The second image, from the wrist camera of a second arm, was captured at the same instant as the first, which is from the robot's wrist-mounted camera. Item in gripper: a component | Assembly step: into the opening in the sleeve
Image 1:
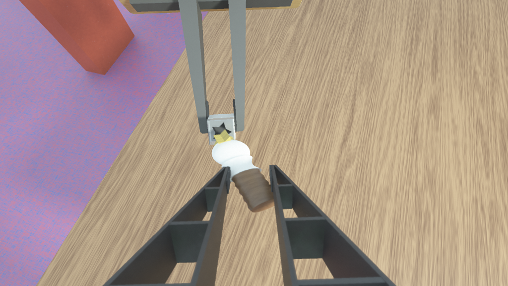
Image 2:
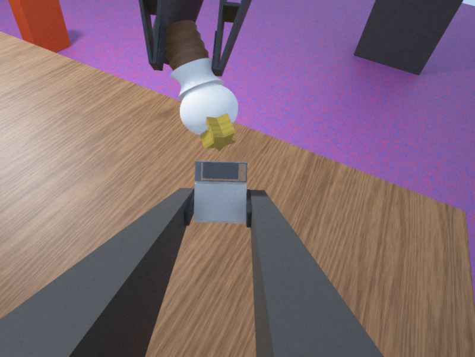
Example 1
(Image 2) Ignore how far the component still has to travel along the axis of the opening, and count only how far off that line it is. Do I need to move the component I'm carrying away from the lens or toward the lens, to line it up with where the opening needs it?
I need to move it toward the lens.
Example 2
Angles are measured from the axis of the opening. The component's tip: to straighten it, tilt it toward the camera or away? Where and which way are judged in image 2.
Away, by 22.3°.
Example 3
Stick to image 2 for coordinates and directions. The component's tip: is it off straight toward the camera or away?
Toward, by 22.3°.
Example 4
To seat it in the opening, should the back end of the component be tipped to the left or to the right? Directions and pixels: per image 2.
right
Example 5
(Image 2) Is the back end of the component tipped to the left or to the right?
left
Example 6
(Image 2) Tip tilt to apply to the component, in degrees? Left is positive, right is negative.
+21.0°
